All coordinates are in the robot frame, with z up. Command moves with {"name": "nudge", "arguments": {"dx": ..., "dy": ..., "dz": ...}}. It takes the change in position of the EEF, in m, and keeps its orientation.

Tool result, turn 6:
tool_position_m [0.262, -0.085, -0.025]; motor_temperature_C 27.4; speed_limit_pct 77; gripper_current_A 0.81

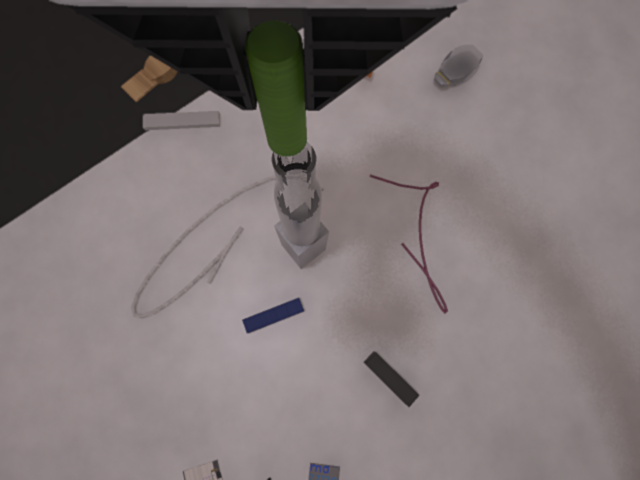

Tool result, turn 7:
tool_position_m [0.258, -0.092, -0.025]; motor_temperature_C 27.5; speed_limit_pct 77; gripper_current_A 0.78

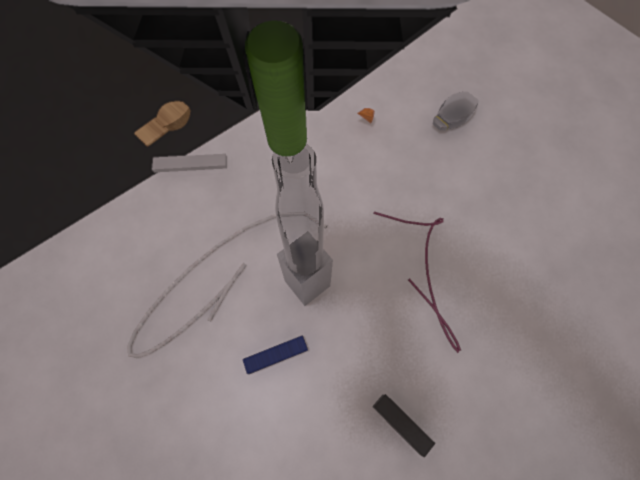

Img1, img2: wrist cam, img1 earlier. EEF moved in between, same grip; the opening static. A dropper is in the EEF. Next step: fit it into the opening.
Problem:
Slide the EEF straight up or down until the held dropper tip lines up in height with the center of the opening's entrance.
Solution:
{"name": "nudge", "arguments": {"dx": 0.000, "dy": 0.000, "dz": -0.001}}
